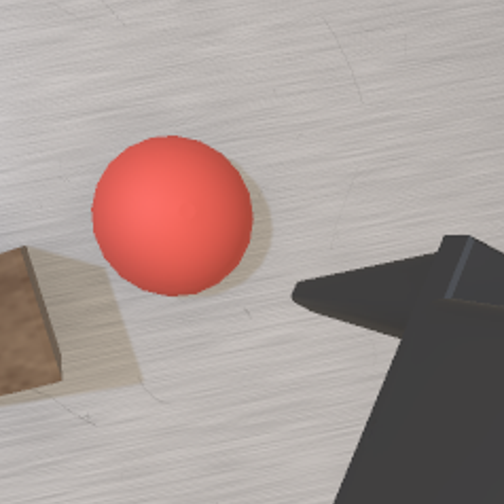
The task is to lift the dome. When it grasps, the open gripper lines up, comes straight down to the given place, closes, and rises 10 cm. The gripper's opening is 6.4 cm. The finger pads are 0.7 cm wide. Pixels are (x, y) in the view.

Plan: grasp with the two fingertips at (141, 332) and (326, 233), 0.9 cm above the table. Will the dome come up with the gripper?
No.
